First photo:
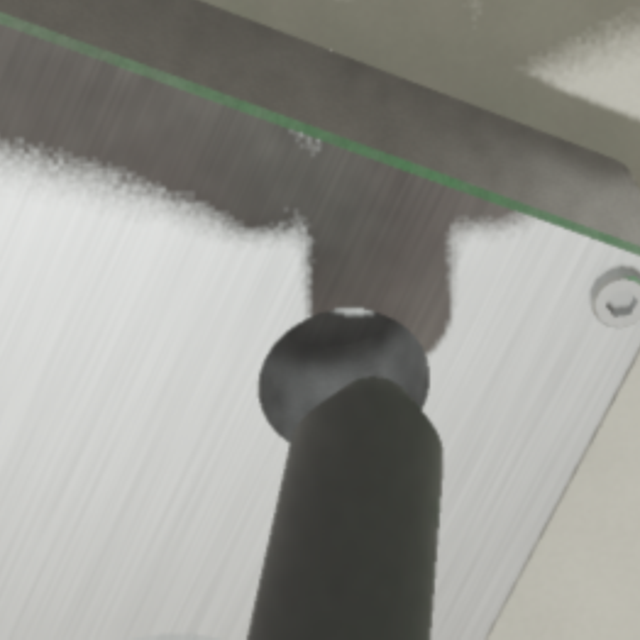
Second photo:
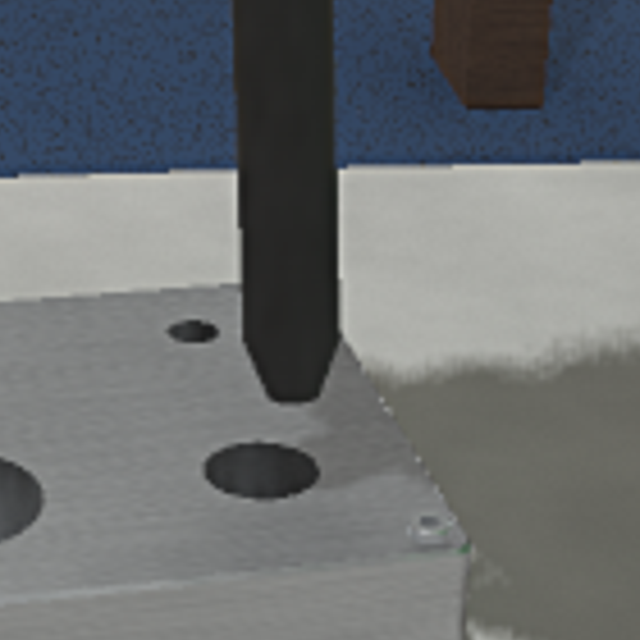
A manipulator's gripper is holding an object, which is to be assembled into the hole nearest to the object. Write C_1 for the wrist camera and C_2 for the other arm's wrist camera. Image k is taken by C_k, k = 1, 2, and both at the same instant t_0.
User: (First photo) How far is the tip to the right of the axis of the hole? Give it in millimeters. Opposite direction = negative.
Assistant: +2

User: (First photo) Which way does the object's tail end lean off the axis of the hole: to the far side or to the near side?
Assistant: near side

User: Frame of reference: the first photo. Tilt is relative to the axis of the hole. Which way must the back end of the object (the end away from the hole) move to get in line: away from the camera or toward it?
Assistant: Away from the camera

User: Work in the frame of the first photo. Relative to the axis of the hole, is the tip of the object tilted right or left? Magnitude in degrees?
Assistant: right, 8°

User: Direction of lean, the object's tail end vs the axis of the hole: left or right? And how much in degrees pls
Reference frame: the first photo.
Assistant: left, 8°

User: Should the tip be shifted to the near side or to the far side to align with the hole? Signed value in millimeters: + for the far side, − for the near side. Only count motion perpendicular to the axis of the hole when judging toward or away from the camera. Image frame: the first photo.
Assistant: +4
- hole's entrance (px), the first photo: (345, 384)
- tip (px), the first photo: (373, 412)
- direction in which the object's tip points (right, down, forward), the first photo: [-0.10, -0.33, 0.94]
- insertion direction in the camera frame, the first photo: [-0.24, -0.35, 0.90]
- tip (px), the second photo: (293, 395)
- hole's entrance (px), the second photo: (261, 470)
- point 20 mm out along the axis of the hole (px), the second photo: (265, 347)
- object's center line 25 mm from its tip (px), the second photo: (288, 227)
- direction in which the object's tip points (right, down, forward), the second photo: [0.02, 0.94, 0.35]
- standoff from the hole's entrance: 12 mm
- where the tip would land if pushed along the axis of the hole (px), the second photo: (290, 468)
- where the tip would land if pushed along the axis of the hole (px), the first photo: (365, 349)

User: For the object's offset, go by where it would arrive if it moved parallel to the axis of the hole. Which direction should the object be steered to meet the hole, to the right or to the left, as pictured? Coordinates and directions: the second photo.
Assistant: It should be steered to the left.

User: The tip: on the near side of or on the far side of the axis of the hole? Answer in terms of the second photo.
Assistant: far side

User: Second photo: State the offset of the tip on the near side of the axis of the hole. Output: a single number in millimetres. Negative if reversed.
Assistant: -1
